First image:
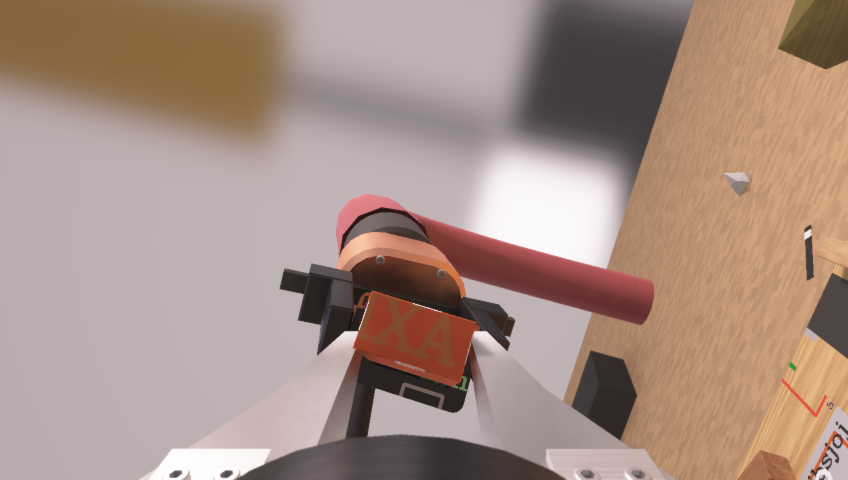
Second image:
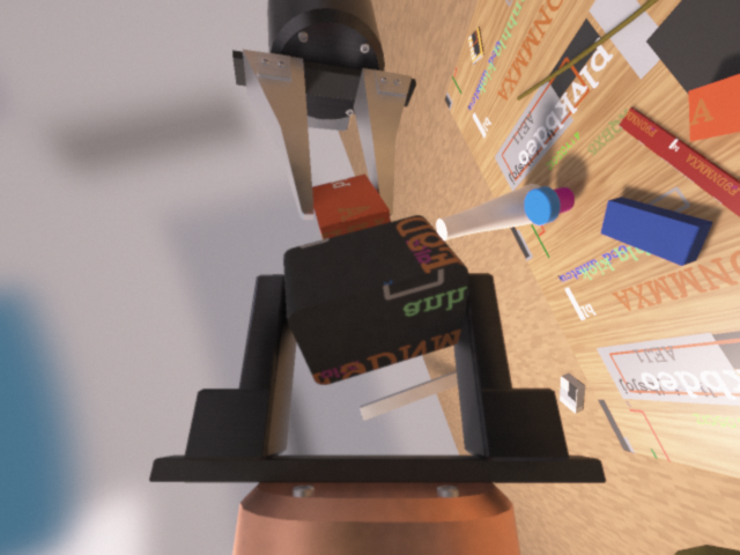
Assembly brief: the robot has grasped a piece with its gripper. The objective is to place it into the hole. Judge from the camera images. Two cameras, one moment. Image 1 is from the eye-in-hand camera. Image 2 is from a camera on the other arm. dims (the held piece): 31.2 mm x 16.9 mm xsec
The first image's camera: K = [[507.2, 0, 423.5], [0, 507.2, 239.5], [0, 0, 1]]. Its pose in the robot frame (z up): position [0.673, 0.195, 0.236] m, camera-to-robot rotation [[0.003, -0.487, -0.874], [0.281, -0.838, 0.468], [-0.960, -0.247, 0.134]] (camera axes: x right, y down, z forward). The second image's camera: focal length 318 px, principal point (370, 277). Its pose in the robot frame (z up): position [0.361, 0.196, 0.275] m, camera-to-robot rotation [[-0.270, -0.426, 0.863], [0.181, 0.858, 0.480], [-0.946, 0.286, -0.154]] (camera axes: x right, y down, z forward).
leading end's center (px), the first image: (417, 350)
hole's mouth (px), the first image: (416, 353)
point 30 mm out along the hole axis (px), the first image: (414, 345)
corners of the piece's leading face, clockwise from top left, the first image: (383, 315), (464, 340), (451, 386), (368, 360)
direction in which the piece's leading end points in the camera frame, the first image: [0.00, 0.30, 0.95]
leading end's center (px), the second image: (358, 235)
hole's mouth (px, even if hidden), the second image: (369, 268)
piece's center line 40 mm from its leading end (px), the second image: (341, 198)
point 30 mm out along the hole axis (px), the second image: (353, 230)
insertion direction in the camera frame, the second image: [0.25, 0.60, -0.76]
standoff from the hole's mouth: 0.0243 m
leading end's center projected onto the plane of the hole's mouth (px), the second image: (372, 266)
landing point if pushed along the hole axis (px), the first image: (418, 355)
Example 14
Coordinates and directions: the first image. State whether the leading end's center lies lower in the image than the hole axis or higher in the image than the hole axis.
lower
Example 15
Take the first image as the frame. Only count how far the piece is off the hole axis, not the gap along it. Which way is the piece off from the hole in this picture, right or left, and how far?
Right, 0.7 mm
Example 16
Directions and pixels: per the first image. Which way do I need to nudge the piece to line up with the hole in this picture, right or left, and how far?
Left, 0.7 mm
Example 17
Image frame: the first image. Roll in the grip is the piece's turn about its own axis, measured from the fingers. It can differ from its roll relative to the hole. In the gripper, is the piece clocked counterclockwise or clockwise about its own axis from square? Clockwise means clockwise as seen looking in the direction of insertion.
clockwise
